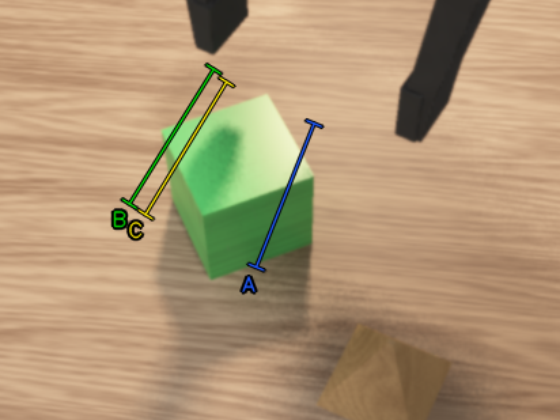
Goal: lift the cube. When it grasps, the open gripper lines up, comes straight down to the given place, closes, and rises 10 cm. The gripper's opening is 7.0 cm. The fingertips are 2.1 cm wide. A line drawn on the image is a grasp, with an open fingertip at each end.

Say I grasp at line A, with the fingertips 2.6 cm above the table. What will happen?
It slips out as the fingers close.
